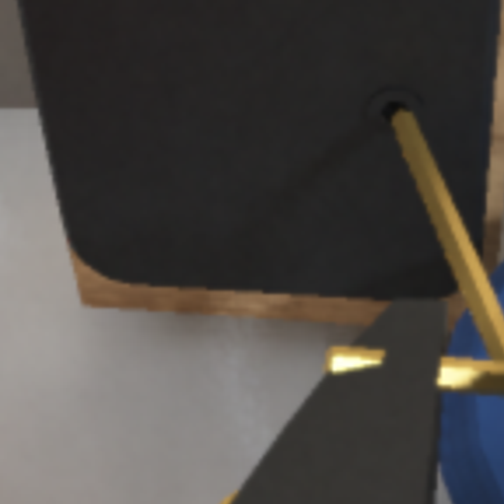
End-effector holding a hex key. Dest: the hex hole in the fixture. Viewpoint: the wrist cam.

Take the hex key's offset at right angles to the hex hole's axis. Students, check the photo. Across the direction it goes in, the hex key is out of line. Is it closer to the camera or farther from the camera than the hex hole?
Closer

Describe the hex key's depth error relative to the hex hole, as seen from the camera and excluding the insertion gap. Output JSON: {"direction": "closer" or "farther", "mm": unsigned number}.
{"direction": "closer", "mm": 1.0}

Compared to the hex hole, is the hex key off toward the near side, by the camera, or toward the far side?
Toward the near side, 1.0 mm.

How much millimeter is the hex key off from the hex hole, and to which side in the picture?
0.9 mm to the right

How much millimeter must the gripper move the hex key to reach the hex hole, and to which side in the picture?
0.9 mm to the left

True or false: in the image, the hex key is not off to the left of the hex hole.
True

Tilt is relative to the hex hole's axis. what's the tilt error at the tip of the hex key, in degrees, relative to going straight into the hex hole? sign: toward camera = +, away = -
-9°

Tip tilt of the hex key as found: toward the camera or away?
As found, the tip is tilted 9° away from the camera.

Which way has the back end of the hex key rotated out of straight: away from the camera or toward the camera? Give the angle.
Toward the camera, 9°

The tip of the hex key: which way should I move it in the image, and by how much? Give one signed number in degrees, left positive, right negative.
-16°
